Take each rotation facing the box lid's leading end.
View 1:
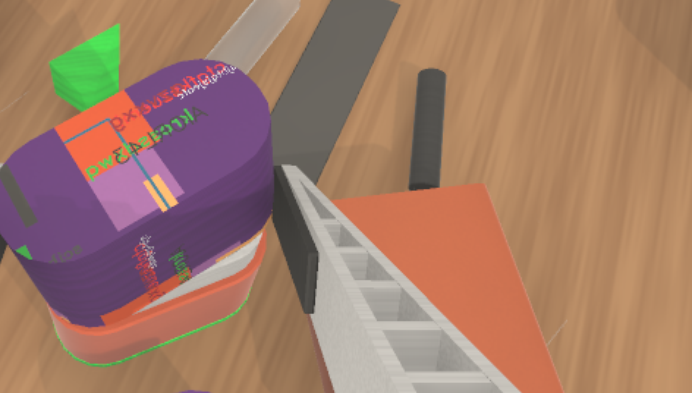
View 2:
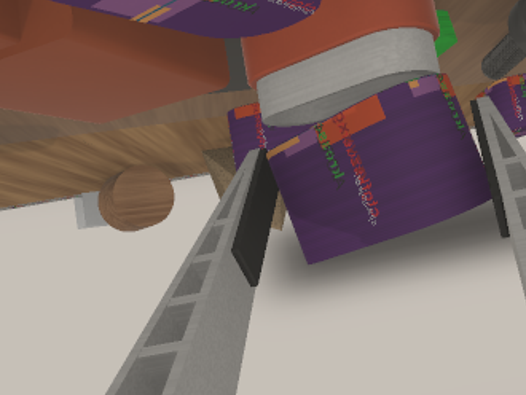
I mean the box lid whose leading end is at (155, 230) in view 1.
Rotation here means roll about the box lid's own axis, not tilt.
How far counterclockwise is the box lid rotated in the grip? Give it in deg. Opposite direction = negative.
-30
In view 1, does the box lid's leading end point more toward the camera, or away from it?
away
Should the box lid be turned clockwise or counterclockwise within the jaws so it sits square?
counterclockwise
